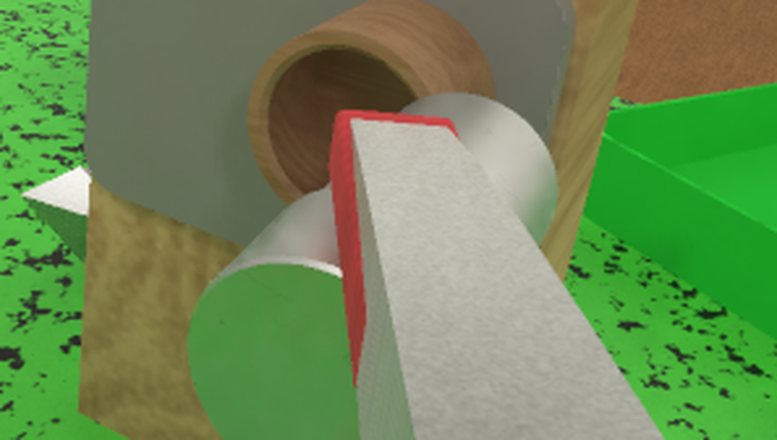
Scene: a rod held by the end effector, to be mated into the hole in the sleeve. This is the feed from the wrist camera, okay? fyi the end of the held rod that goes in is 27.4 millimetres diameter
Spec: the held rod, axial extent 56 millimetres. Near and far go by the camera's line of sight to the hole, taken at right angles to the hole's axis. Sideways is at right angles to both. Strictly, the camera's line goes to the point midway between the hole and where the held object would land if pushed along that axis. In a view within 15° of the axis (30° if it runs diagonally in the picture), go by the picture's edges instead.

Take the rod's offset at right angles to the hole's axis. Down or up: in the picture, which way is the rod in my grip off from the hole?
down

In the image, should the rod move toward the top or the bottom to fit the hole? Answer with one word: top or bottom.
top

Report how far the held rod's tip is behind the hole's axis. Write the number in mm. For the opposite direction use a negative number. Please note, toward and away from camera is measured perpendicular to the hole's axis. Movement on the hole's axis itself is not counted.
-13

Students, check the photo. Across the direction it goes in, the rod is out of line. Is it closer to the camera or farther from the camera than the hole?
Closer
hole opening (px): (341, 136)
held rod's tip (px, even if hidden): (467, 174)
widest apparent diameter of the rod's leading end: 160 px
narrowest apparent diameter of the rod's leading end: 136 px
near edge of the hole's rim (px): (398, 82)
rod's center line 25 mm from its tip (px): (411, 252)
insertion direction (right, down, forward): [0.49, -0.28, 0.83]
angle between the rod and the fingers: 27 degrees
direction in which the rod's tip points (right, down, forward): [0.45, -0.33, 0.83]
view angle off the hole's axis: 32 degrees

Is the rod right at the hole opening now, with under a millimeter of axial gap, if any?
yes
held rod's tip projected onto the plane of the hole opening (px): (469, 172)
